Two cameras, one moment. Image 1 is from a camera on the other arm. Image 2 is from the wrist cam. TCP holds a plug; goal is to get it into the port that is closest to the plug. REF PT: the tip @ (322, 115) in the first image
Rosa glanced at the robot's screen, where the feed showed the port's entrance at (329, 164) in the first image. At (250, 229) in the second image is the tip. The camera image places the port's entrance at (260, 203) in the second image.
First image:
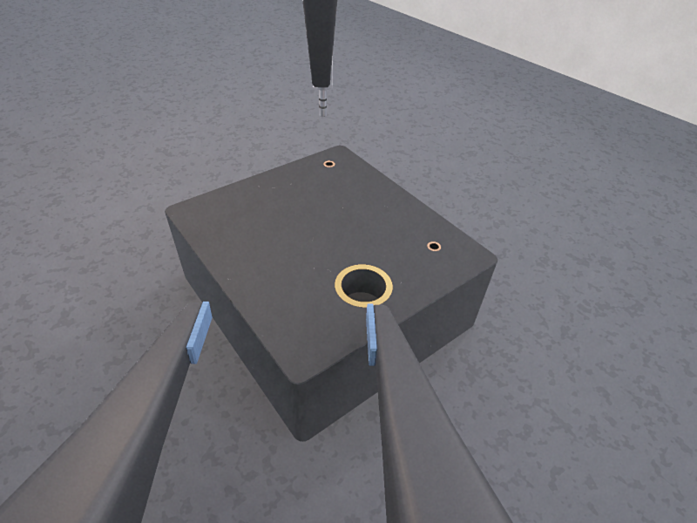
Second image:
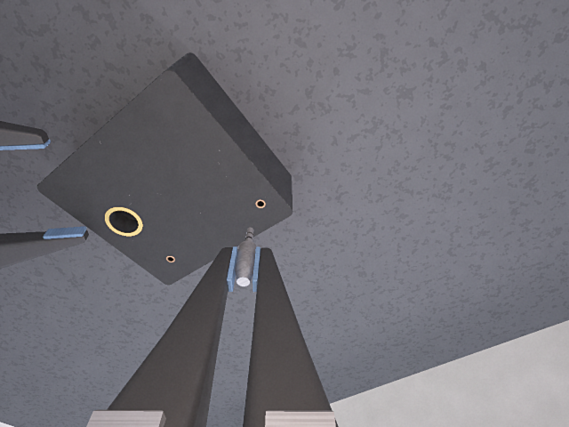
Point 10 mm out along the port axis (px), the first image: (329, 146)
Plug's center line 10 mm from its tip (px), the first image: (322, 94)
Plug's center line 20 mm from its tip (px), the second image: (246, 256)
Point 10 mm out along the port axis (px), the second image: (259, 213)
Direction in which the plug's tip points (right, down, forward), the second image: [-0.01, -0.59, 0.81]
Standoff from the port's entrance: 28.2 mm
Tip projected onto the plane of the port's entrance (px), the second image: (254, 199)
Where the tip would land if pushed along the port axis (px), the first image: (323, 167)
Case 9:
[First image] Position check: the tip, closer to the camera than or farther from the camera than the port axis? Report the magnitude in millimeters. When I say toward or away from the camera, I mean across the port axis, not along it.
3.4 mm closer
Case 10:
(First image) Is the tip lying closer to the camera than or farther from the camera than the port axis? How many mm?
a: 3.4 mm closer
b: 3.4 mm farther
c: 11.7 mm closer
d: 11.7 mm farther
a
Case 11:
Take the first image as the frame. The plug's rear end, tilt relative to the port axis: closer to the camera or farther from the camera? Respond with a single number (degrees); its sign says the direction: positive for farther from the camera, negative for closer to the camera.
0.0
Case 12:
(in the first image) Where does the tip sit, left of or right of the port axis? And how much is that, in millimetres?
3.2 mm left
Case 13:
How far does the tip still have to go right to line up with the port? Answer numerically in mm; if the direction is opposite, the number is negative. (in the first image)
3.2
